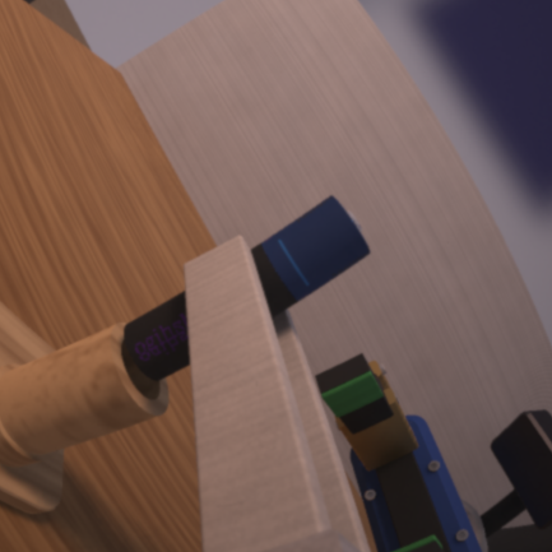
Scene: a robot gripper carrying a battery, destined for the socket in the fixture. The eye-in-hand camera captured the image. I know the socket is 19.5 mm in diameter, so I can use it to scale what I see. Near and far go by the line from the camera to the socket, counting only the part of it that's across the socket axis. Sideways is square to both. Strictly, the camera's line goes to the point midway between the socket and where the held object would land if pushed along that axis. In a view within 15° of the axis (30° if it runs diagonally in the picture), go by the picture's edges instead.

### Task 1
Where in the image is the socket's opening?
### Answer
(141, 368)

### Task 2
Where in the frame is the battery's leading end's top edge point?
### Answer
(127, 323)

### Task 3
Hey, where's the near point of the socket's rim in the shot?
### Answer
(127, 374)

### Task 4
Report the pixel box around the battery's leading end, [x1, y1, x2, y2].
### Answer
[122, 323, 162, 381]

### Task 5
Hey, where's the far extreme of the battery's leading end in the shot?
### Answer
(154, 347)

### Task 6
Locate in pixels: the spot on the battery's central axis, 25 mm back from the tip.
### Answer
(220, 308)

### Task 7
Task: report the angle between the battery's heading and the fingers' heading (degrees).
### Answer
93

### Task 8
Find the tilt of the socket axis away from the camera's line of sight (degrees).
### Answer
66

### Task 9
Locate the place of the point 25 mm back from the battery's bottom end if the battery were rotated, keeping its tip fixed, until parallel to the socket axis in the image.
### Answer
(223, 313)

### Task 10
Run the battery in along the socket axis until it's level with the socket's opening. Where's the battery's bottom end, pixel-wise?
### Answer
(132, 356)

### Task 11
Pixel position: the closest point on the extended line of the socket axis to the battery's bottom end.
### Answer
(151, 363)

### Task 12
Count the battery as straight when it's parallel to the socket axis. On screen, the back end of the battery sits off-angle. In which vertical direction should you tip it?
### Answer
Down

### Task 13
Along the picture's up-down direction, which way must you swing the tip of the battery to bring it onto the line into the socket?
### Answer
Upward

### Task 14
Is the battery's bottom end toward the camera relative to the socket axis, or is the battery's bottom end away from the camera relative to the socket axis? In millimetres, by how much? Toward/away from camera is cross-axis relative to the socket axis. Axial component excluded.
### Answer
2 mm toward

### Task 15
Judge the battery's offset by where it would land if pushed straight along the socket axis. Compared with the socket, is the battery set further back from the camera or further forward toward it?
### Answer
Further forward
